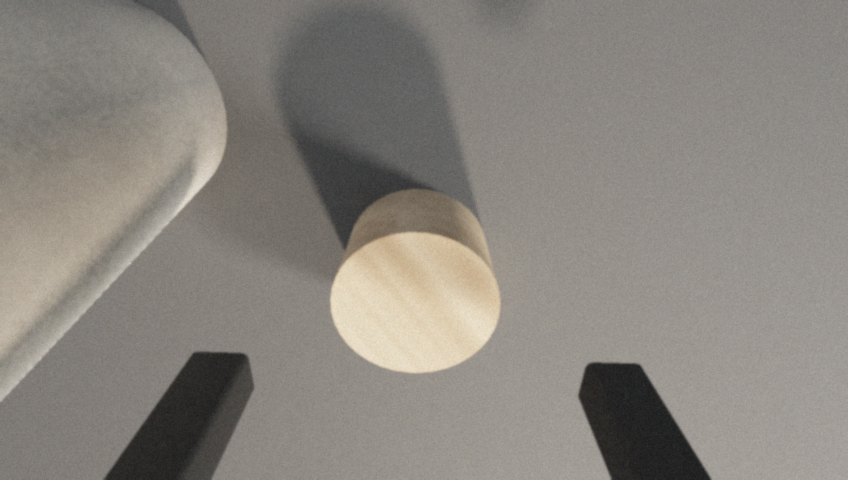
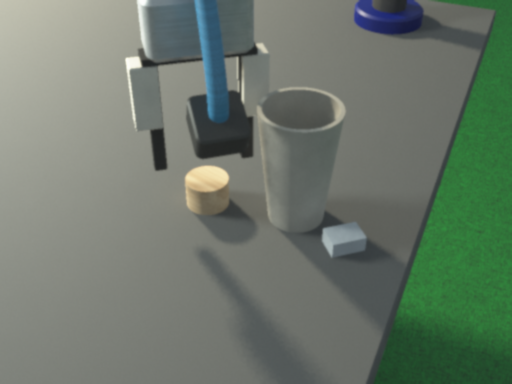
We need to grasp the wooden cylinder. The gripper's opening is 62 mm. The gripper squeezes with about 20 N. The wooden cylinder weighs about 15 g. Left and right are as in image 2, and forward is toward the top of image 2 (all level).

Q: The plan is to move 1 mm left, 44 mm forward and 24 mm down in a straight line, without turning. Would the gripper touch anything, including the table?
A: No
